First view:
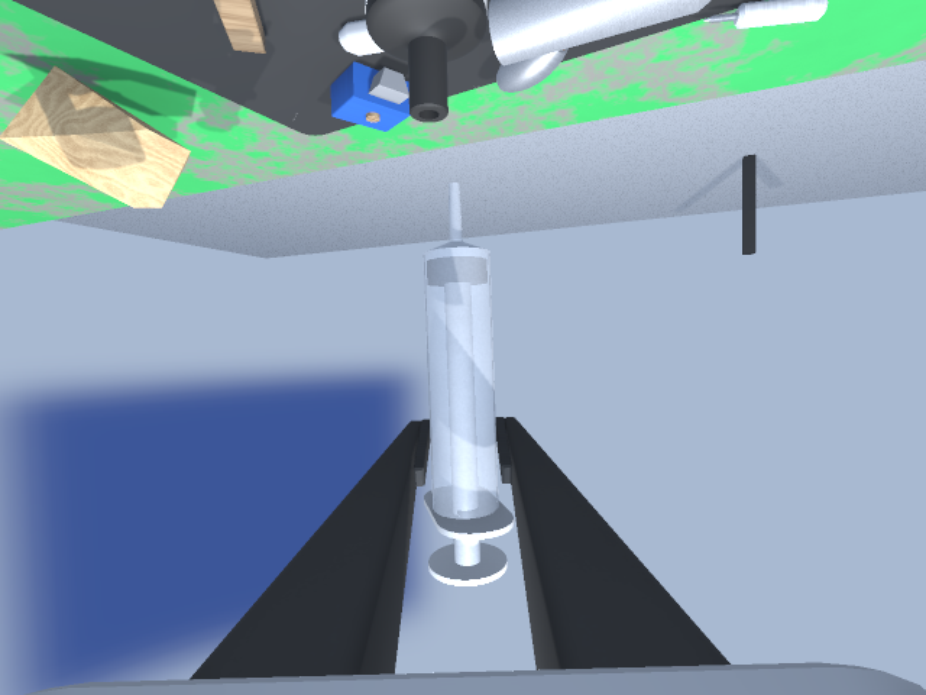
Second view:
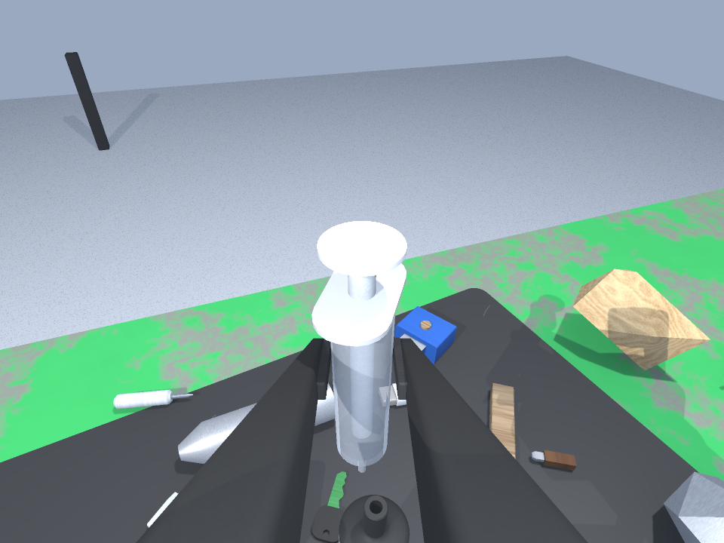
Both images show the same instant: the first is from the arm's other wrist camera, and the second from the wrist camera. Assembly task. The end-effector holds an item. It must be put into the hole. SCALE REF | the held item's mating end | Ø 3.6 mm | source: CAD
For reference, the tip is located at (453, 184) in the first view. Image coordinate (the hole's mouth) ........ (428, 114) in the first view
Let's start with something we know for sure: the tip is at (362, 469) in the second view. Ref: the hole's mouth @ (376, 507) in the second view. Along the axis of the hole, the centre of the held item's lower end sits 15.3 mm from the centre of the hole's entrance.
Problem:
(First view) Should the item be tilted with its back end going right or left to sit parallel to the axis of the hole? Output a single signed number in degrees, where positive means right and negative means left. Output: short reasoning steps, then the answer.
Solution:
Tip at (453, 184)
50 mm back along its center line: (460, 370)
If it were straight, that would be at (457, 370)
The difference has a component of 2.9 px right
At about 3.67 px/mm, that's 2.9 / 3.67 = 0.8 mm
Its back end leans asin(0.8 / 50) = 1° that way, so its tip points left
Answer: -1

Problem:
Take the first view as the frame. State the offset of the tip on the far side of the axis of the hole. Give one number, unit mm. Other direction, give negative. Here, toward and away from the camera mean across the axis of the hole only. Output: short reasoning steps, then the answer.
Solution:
The first view: tip at (453, 184), hole at (428, 114)
The second view: tip at (362, 469), hole at (376, 507)
Let g be the gap along the axis, d the offset away from the first view's camera, and s the offset to the right in the first view
s ≈ 6.1 mm
In the first view it looks 16.7 mm out along the axis: 0.91 g + 0.42 d - 0.01 s = 16.7
In the second view it looks 12.3 mm out along the axis: 0.42 g + 0.91 d - 0.05 s = 12.3
Solving: g = 15.3 mm, d = 6.8 mm
Answer: 6.8

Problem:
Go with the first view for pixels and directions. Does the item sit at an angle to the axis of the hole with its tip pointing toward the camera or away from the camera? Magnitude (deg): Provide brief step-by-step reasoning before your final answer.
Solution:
If it were straight, the item would be seen about 73° from end-on
It's seen about 73° from end-on
Its back end leans 73 - 73 = 0°
Answer: 0°
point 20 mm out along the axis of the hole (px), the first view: (430, 194)
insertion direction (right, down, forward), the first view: [-0.02, -1.00, -0.03]
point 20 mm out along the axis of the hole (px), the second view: (377, 481)
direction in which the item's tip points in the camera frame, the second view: [0.00, 0.80, 0.60]
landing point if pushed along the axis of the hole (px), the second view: (361, 488)
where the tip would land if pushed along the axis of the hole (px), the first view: (452, 126)

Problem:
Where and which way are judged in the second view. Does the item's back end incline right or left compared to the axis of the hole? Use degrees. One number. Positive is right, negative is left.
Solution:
-1
